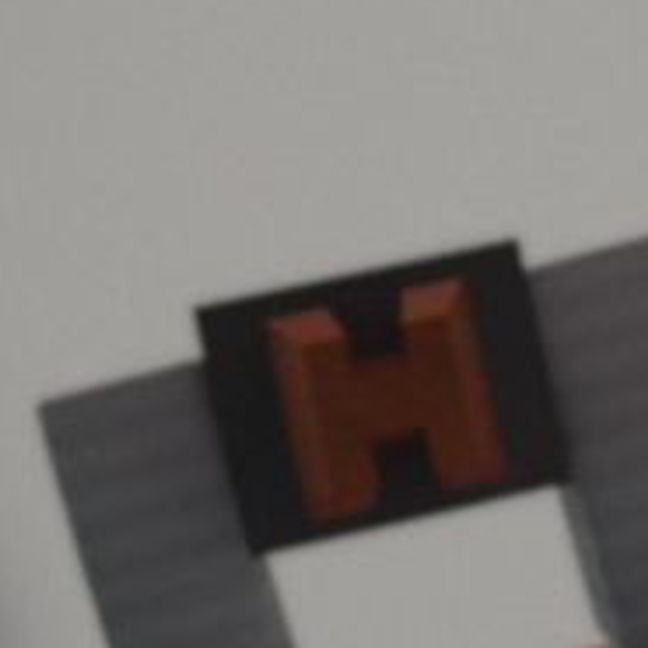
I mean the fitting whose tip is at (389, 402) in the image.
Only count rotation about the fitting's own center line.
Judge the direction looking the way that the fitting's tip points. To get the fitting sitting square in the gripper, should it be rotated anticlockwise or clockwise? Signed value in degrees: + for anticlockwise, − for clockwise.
-3
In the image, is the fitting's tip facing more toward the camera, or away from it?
Toward
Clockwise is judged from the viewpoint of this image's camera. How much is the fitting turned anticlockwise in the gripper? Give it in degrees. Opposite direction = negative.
-3
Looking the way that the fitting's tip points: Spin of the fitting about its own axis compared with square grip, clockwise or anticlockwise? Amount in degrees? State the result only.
Anticlockwise, 3°
